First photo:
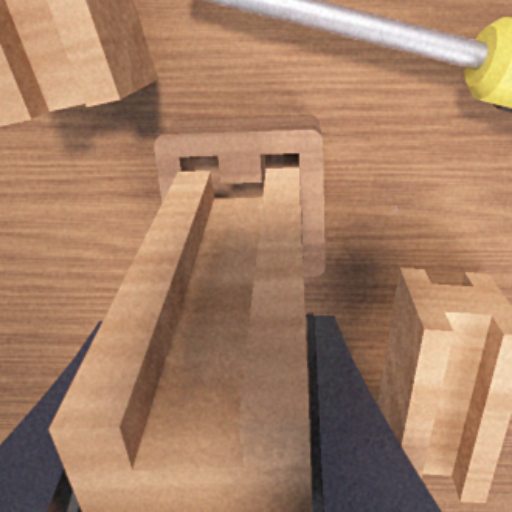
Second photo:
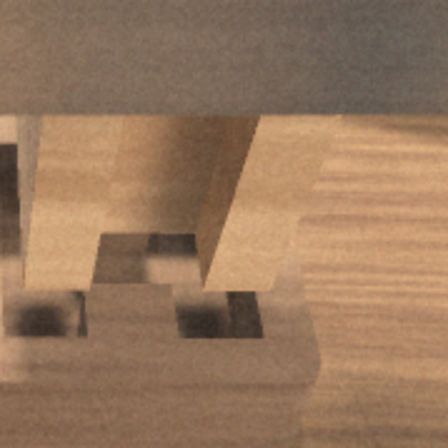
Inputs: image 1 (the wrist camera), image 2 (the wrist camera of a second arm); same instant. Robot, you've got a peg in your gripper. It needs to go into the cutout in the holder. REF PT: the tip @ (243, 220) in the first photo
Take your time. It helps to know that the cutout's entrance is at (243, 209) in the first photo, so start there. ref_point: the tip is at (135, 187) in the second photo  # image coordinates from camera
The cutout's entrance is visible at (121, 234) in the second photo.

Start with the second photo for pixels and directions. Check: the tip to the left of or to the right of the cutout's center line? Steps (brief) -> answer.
Tip at (135, 187), cutout at (121, 234)
Gap along the axis ≈ 9.0 mm
Pushed straight in, it lands at (128, 228)
Its miss has a component of 6.5 px to the right
Scale that way ≈ 7.38 px/mm
Offset = 6.5 / 7.38 = 0.9 mm
Answer: right

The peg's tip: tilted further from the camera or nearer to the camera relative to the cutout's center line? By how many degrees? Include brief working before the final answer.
Tip at (135, 187)
10 mm back along its center line: (144, 144)
If it were straight, that would be at (143, 137)
The difference has a component of 6.3 px nearer to the camera
At about 5.81 px/mm, that's 6.3 / 5.81 = 1.1 mm
Its rear end leans asin(1.1 / 10) = 6° that way, so its tip points further from the camera
Answer: further, 6°

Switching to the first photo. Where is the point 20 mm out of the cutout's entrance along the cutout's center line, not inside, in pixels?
(234, 245)

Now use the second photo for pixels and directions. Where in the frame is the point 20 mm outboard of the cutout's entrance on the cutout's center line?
(135, 138)

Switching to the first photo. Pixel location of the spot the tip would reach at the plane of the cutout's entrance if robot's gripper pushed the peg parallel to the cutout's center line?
(246, 206)
